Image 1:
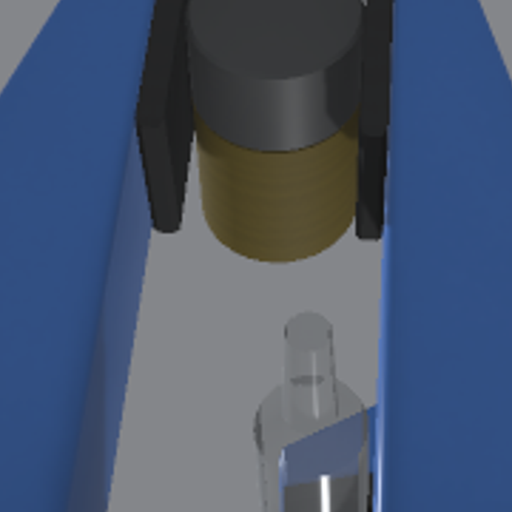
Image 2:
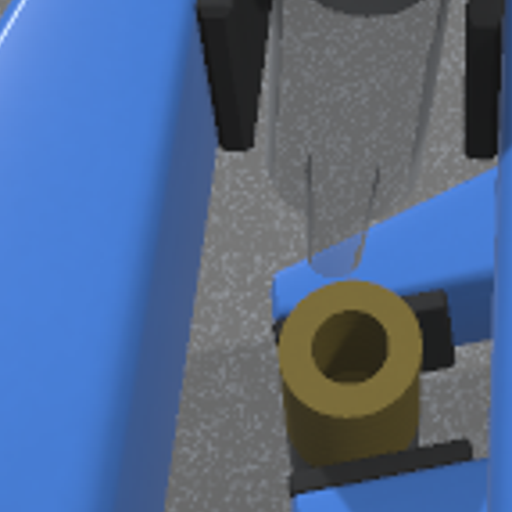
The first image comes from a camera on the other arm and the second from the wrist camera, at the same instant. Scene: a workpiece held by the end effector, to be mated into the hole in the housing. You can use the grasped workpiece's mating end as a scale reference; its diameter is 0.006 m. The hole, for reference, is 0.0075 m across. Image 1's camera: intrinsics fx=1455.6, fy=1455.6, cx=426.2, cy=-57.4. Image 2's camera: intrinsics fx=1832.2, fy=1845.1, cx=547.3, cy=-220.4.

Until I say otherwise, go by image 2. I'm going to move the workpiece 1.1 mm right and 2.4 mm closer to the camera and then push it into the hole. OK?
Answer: No. That move goes the wrong way. Tilt the workpiece's back end 4.0° left, pivoting on its tip. Move the workpiece 1.1 mm right and 2.4 mm farther from the camera. Then slide it straight in.
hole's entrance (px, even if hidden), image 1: [280, 196]
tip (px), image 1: [308, 331]
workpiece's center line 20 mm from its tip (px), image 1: [311, 440]
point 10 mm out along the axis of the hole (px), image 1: [282, 261]
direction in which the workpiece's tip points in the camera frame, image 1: [0.03, -0.77, -0.64]
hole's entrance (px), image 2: [350, 346]
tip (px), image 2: [334, 252]
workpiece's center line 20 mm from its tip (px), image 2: [346, 132]
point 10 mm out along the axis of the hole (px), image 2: [348, 299]
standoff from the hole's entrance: 24.2 mm
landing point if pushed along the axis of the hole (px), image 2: [340, 371]
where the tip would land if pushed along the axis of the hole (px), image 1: [307, 186]
